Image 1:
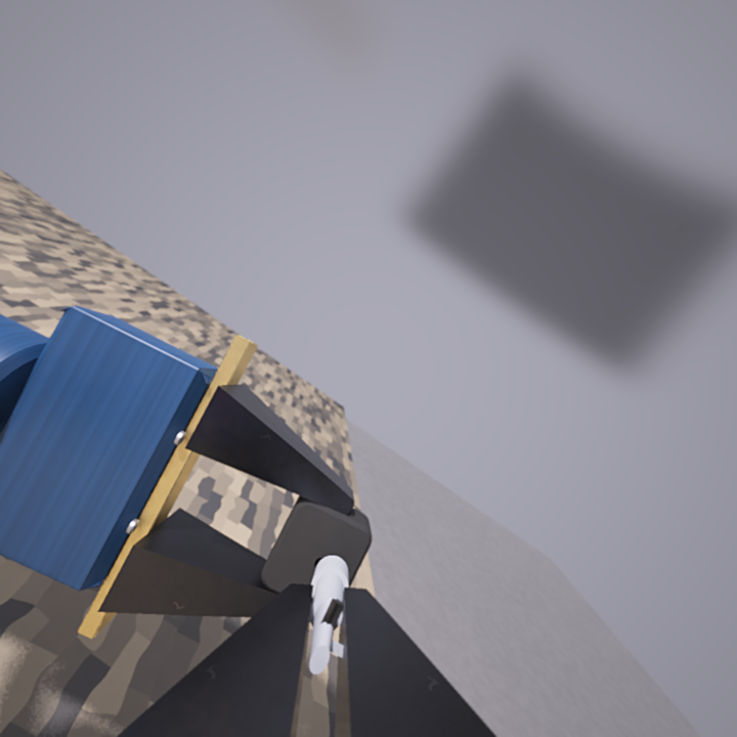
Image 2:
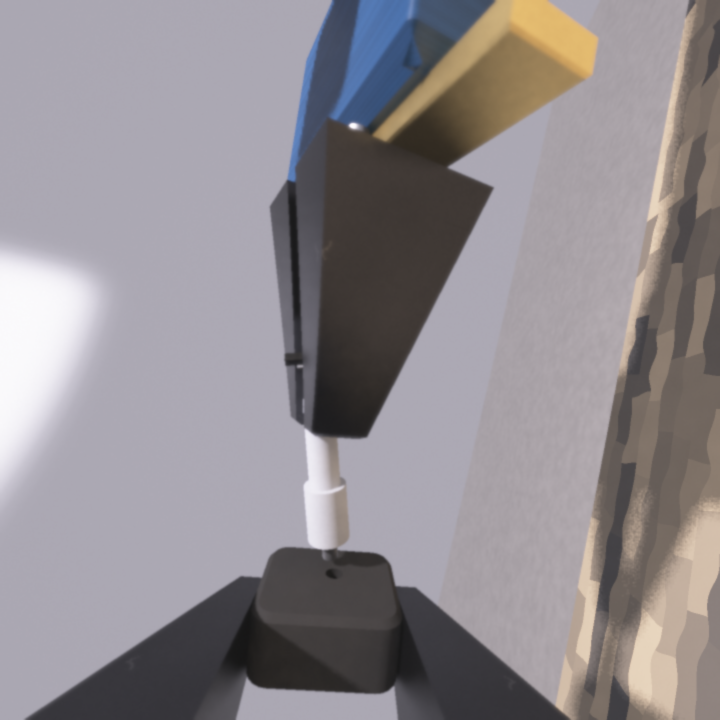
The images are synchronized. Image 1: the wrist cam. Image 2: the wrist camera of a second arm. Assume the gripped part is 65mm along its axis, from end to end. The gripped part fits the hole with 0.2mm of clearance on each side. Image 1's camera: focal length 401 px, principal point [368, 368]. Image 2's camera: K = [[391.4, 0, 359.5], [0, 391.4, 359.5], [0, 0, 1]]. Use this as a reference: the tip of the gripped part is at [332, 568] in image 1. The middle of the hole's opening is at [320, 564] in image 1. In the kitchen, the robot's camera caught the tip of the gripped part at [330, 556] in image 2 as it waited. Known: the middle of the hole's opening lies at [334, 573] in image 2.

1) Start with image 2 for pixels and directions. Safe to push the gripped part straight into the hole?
No. Tilt the gripped part's tail end 9° to the right and 6° away from the viewer, pivoting on its leading end. Move the gripped part 1.4 mm to the right and 3.9 mm toward the viewer. Then slide it straight in.
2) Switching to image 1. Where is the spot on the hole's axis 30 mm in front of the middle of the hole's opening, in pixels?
[315, 612]
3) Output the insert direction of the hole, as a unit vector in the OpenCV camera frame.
[-0.07, 0.04, 1.00]
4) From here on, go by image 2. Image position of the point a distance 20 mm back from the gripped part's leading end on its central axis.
[325, 487]
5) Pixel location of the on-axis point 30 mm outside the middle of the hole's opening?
[344, 461]
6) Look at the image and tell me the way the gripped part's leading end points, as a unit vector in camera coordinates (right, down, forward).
[0.06, 0.99, 0.13]
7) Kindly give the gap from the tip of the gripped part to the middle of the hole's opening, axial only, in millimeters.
2.4
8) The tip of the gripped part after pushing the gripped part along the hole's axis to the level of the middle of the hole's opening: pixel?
[329, 564]
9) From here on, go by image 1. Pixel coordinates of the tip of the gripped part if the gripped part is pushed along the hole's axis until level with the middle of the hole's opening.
[332, 565]
